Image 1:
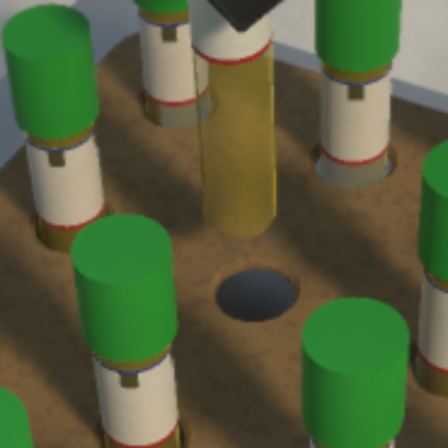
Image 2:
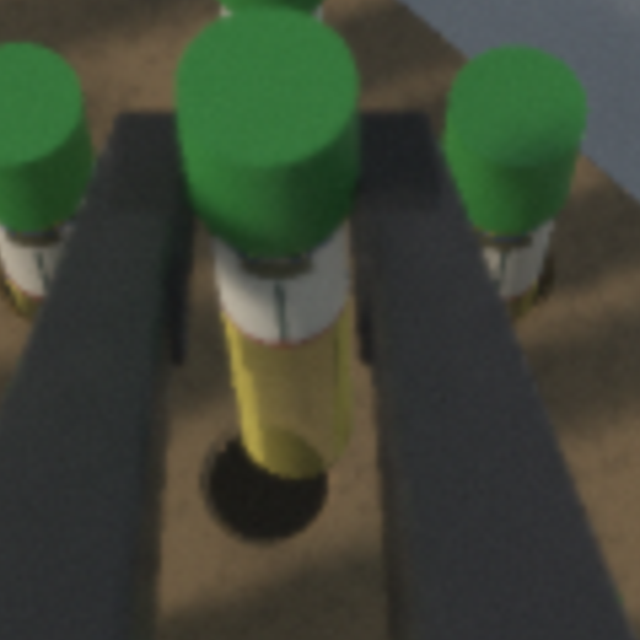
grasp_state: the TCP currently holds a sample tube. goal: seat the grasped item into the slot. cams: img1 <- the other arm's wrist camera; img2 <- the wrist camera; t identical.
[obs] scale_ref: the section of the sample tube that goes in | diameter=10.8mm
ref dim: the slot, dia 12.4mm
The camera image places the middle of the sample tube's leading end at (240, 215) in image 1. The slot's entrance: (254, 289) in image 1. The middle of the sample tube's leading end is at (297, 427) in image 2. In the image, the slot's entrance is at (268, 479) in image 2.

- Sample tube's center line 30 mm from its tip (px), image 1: (232, 55)
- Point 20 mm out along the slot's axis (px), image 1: (251, 191)
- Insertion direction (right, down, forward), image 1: [0.08, 0.61, 0.79]
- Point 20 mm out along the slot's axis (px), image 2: (264, 411)
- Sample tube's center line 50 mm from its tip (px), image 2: (275, 193)
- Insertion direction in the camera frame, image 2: [0.02, 0.54, 0.84]
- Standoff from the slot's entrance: 12.9 mm
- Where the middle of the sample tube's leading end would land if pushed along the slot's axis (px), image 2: (298, 470)
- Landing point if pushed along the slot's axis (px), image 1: (242, 277)
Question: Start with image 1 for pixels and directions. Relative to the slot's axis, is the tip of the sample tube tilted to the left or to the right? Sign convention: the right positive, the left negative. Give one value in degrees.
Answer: +1
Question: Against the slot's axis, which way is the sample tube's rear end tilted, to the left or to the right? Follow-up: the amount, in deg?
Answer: Left, 1°
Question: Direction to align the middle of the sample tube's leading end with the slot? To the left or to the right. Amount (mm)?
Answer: Right, 1.7 mm
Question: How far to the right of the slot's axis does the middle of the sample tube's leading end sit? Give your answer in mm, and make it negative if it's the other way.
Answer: -1.7
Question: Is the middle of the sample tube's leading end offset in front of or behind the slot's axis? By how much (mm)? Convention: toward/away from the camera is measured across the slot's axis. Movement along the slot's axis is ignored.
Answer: Behind, 2.7 mm
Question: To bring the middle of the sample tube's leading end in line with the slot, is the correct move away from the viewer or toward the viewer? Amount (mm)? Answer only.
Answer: Toward, 2.7 mm
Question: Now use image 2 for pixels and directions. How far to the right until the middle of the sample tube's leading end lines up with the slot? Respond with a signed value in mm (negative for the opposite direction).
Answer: -3.1
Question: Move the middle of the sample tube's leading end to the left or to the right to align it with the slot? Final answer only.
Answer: Left
